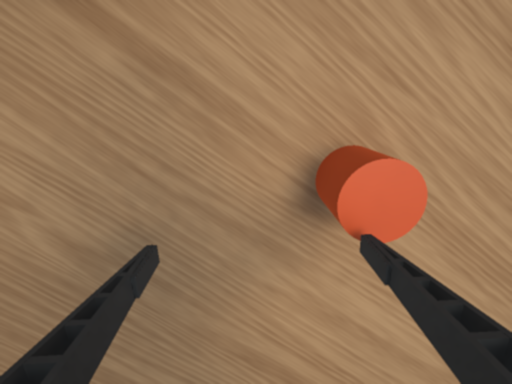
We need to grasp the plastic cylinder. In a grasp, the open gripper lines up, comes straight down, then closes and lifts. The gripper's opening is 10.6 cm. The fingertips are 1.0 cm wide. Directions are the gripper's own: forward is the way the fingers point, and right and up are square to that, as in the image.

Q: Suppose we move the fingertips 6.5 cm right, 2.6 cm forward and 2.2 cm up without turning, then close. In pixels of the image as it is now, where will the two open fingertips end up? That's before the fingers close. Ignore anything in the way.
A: (277, 191) and (453, 183)

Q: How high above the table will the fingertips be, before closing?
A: 2.9 cm

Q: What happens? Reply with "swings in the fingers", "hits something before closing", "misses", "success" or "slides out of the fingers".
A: success

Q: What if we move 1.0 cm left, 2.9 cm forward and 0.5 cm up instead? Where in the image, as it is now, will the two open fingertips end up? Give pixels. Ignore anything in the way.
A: (155, 223) and (326, 214)

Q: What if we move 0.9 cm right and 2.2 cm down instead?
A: (181, 287) and (373, 277)
